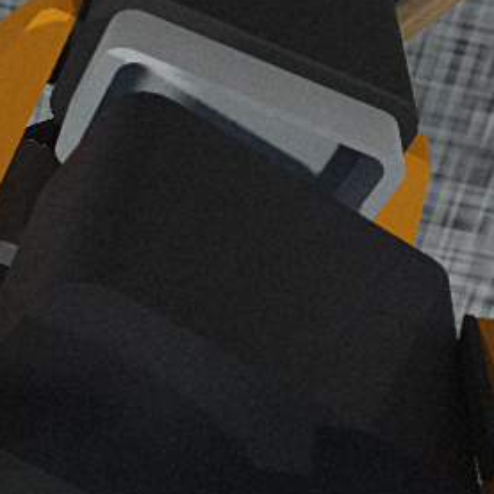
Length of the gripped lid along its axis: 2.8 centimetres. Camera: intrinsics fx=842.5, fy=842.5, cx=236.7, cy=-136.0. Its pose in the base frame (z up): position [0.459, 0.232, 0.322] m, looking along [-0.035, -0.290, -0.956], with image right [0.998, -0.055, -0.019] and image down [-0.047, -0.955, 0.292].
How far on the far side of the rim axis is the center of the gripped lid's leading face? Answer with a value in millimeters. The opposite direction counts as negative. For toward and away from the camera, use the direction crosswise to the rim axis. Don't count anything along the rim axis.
1.4

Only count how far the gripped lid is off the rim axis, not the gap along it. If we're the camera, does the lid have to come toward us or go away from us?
toward us

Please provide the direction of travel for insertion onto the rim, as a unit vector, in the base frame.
[0.04, 0.14, -0.99]

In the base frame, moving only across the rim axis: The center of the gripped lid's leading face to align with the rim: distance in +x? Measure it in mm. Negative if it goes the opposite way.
-2.5

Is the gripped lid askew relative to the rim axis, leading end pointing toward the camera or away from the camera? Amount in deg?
1.4° away

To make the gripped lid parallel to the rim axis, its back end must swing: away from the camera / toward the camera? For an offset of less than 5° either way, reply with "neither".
neither

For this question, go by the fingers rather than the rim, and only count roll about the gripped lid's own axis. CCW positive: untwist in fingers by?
+31.6°

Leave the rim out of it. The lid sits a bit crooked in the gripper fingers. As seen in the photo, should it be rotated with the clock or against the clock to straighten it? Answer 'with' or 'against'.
against

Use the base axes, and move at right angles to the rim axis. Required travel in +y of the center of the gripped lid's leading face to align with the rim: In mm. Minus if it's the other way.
1.7

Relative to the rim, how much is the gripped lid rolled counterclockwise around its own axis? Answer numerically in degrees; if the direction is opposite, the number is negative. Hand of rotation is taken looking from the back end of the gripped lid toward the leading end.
-8.8

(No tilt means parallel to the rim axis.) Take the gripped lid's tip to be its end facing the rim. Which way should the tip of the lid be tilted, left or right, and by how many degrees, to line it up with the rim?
Left, 3.1 degrees

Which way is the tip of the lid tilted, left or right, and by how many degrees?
Right, 3.1 degrees
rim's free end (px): [229, 162]
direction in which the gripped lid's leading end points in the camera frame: [0.10, -0.40, 0.91]
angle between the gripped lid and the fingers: 3.4°
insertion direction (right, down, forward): [0.05, -0.43, 0.90]
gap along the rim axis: 13.0 mm
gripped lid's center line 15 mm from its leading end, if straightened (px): [237, 348]
